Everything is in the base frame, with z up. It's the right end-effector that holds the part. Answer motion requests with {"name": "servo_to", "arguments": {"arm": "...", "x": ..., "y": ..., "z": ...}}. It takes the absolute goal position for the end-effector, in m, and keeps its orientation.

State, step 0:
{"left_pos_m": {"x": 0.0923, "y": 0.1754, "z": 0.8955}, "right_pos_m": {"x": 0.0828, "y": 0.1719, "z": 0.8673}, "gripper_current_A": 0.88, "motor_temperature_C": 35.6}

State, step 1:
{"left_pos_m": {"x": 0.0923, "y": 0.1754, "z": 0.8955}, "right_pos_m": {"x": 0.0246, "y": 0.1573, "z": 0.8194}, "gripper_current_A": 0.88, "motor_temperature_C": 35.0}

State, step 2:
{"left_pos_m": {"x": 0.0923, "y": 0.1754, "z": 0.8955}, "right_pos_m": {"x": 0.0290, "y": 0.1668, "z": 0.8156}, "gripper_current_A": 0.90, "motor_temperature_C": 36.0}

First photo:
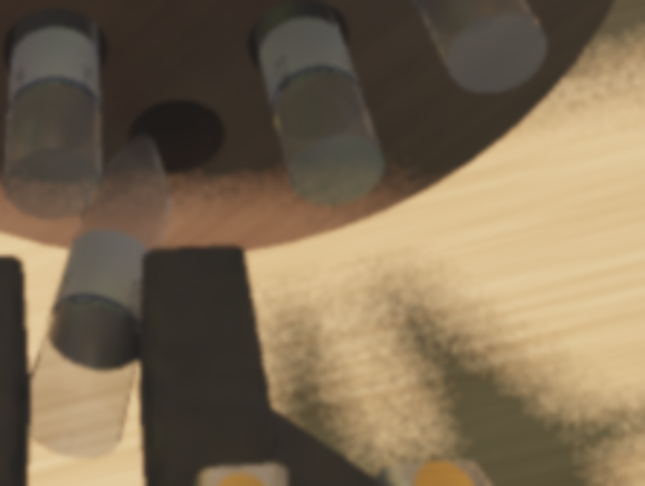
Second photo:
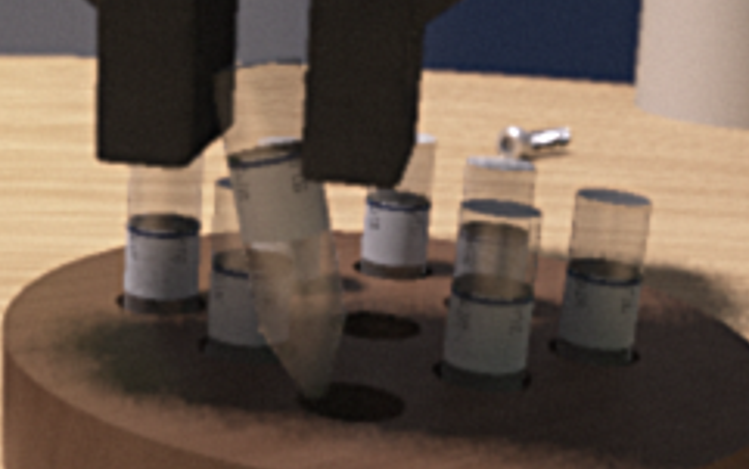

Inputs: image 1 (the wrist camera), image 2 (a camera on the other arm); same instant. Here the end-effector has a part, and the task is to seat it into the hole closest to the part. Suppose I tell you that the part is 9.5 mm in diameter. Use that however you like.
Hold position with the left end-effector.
{"name": "servo_to", "arguments": {"arm": "left", "x": 0.0923, "y": 0.1754, "z": 0.8955}}
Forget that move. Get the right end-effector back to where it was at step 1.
{"name": "servo_to", "arguments": {"arm": "right", "x": 0.0246, "y": 0.1573, "z": 0.8194}}
